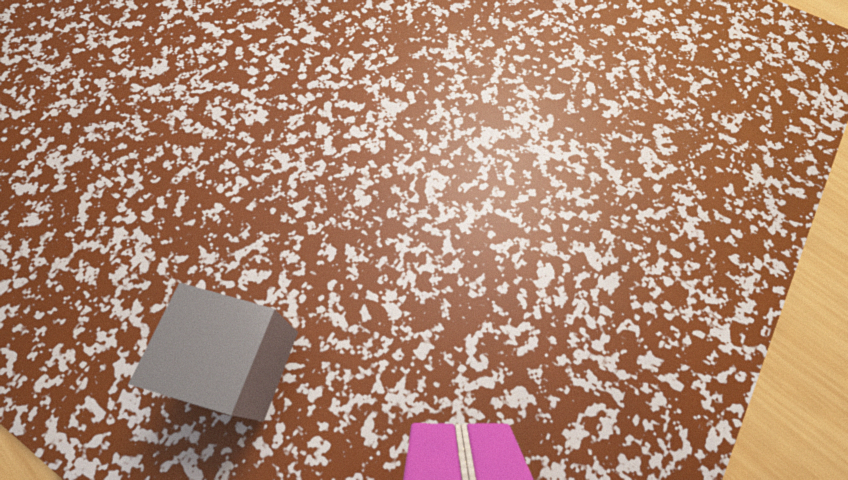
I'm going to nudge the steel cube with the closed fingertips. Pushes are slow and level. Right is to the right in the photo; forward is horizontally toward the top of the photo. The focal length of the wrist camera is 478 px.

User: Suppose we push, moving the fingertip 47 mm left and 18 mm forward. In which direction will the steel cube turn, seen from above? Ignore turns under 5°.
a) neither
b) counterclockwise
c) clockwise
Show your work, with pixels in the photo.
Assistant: The push goes from [459, 448] to [245, 361].
In the photo, it goes mostly left.
The center of mass is at [223, 354]. Projected to the push's height, it's at [215, 351].
The push's line passes through the center of mass.
Pushing left, through the center of mass, slides it with almost no turn.
Answer: a

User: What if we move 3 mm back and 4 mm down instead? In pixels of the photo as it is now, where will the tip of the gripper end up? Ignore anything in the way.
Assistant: [458, 463]

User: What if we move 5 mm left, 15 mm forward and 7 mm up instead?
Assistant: [436, 367]

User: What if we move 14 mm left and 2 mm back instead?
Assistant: [390, 459]
